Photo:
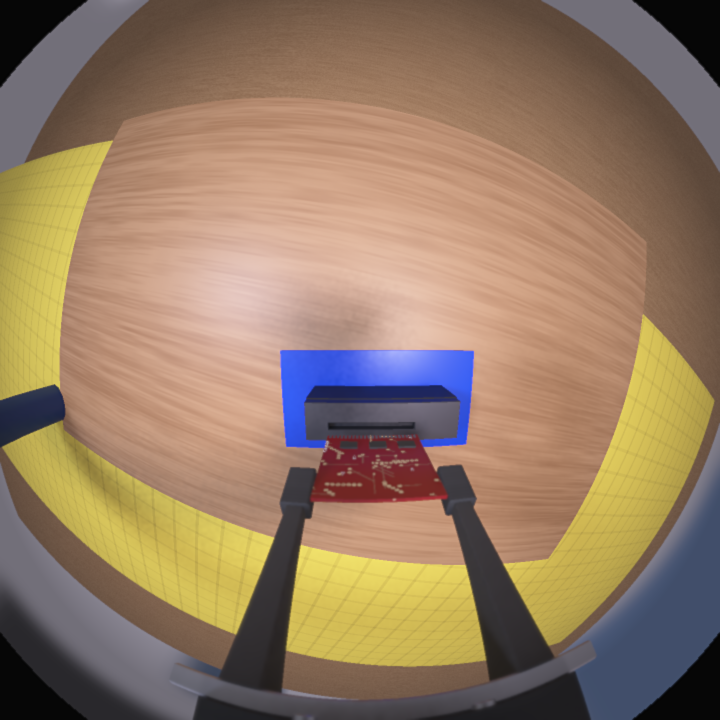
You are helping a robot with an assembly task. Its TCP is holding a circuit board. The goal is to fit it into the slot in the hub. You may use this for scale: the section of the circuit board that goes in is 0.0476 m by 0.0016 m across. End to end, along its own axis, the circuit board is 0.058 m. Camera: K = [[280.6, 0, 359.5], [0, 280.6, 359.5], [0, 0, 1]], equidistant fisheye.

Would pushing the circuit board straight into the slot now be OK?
Yes. It's lined up and straight, so guide it straight in.
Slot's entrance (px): (371, 426)
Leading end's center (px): (372, 436)
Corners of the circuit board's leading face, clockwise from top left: (328, 435), (416, 434), (416, 437), (328, 437)
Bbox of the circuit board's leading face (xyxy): [328, 434, 416, 437]
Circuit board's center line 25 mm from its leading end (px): (375, 458)
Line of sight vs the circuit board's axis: 23.1°
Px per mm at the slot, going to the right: 1.7
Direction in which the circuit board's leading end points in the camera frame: [0.00, -0.13, 0.99]
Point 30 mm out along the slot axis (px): (374, 448)
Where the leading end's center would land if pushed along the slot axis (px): (371, 427)
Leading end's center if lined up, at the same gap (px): (372, 435)
